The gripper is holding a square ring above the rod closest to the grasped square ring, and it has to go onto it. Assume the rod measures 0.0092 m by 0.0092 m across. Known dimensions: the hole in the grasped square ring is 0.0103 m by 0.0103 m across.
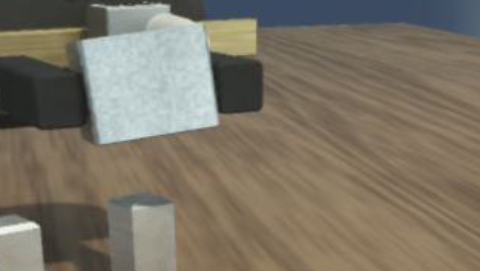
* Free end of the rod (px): [139, 198]
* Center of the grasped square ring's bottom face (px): [148, 133]
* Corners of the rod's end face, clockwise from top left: [113, 197], [146, 192], [166, 198], [133, 204]
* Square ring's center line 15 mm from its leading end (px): [134, 50]
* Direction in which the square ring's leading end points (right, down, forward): [0.14, 0.95, 0.28]
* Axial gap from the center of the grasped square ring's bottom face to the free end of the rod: 12.3 mm
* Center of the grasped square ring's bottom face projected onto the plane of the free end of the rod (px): [151, 198]
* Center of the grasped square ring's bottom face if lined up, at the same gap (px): [136, 132]

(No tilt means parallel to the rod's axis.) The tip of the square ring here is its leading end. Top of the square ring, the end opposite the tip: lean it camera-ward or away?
Camera-ward

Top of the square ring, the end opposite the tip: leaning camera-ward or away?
Away

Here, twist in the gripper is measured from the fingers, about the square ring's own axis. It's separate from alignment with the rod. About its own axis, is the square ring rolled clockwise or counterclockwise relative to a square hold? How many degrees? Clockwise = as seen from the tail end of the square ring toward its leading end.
Clockwise, 10°

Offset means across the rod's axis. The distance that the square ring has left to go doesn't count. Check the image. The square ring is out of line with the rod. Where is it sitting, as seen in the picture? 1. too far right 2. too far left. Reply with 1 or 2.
1

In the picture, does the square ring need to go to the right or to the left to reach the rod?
It needs to go to the left.

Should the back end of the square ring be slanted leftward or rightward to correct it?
It should be slanted rightward.

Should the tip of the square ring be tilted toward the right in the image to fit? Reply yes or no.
no

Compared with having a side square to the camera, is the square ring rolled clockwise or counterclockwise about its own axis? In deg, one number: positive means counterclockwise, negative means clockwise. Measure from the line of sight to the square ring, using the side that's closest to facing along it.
9

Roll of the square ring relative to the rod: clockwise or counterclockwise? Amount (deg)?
Clockwise, 21°
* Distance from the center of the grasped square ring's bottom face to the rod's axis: 2.4 mm
